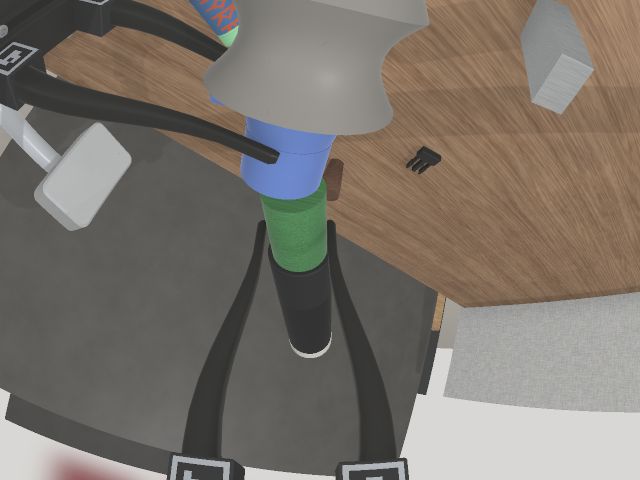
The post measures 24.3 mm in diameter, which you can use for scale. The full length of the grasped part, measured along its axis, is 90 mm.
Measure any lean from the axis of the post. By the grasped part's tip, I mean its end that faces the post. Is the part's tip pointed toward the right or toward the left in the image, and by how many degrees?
Toward the left, 16°
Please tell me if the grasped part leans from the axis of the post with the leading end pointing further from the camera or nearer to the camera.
Nearer
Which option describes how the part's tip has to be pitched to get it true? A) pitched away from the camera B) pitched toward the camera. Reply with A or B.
A
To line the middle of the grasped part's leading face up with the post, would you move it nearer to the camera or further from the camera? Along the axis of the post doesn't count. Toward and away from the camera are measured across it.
Nearer
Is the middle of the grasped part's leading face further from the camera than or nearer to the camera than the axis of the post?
Further
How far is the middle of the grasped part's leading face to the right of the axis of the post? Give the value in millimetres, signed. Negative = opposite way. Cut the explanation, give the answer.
-4
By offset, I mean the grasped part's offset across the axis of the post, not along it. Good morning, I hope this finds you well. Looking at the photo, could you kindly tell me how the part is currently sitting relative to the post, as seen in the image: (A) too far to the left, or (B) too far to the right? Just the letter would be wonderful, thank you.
A
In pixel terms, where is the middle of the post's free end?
[292, 188]
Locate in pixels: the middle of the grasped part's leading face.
[280, 173]
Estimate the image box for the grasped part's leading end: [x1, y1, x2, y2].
[240, 150, 319, 199]
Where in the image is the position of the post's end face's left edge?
[259, 192]
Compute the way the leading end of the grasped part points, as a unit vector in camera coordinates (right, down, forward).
[-0.24, 0.67, 0.70]
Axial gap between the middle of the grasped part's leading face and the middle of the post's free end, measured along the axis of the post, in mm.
7 mm
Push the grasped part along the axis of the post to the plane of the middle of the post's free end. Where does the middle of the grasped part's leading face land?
[282, 187]
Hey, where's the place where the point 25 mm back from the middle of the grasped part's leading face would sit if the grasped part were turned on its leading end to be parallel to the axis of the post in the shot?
[272, 113]
